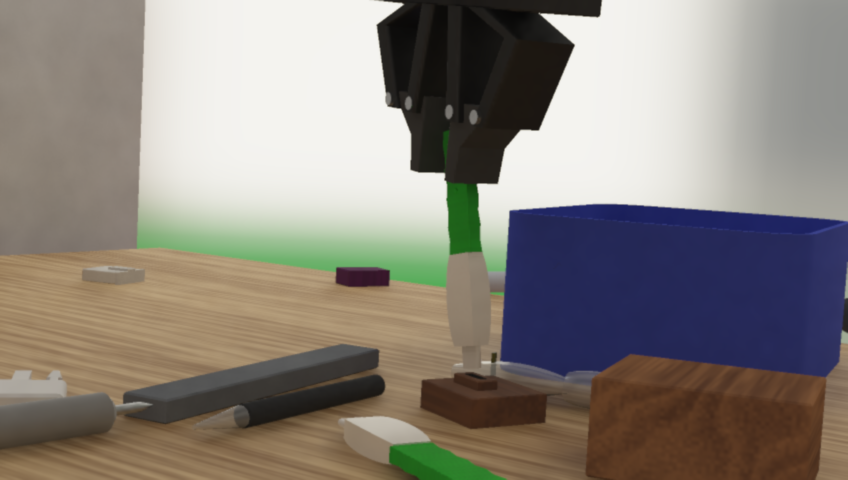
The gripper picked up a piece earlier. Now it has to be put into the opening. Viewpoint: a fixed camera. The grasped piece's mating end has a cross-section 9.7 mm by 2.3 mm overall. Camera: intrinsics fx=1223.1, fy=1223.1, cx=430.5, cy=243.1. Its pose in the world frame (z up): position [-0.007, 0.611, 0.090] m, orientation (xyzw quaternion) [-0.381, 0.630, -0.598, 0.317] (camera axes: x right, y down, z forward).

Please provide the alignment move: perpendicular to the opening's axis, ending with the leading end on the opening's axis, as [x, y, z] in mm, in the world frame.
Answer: [-2.3, 0.0, 0.0]
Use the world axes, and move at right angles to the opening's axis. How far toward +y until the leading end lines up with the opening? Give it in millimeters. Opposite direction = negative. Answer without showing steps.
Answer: 0.0
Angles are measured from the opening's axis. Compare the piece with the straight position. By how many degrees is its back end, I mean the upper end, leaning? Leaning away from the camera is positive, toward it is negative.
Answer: +9°
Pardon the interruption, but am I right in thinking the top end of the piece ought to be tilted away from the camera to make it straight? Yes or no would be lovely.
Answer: No
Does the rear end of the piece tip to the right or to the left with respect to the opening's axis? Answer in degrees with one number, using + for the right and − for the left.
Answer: -7
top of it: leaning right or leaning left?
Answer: left
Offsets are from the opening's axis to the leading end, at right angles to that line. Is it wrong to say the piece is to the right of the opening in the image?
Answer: Yes
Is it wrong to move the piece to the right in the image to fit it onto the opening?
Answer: No
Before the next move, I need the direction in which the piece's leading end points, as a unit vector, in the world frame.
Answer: [-0.19, -0.01, -0.98]
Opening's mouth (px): (475,376)
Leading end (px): (472,368)
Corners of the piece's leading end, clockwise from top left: (462,368), (467,368), (482,367), (476,368)
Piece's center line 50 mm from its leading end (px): (463,220)
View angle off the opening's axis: 79 degrees
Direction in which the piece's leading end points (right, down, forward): [0.06, 1.00, -0.07]
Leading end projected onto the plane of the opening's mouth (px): (471,375)
